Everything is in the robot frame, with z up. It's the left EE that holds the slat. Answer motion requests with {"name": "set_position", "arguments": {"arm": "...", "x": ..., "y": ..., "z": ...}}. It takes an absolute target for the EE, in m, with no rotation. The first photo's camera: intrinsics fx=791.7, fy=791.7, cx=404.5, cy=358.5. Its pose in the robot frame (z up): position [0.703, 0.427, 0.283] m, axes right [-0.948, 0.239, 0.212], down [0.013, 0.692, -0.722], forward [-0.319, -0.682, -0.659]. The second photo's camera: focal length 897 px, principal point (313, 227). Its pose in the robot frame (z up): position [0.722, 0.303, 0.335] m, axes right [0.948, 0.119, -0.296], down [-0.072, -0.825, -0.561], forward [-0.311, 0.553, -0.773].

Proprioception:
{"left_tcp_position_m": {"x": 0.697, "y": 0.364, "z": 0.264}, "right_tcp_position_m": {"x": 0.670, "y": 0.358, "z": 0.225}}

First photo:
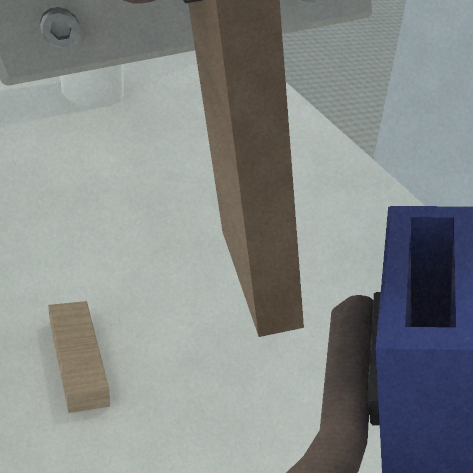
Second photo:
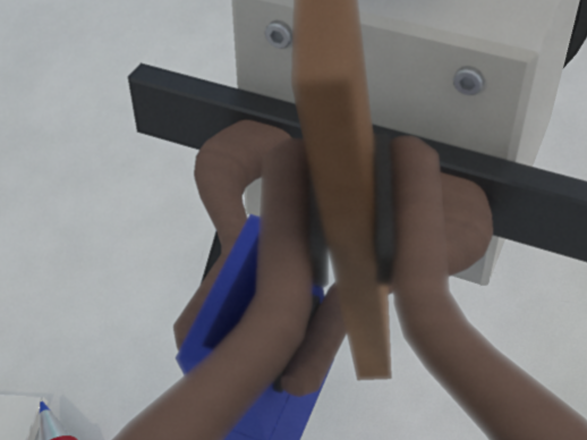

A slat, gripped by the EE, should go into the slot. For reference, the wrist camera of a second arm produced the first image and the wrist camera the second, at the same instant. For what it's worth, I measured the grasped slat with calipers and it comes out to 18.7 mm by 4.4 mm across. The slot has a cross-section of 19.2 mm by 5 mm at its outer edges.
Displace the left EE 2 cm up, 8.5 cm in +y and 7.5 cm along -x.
{"name": "set_position", "arguments": {"arm": "left", "x": 0.622, "y": 0.449, "z": 0.284}}
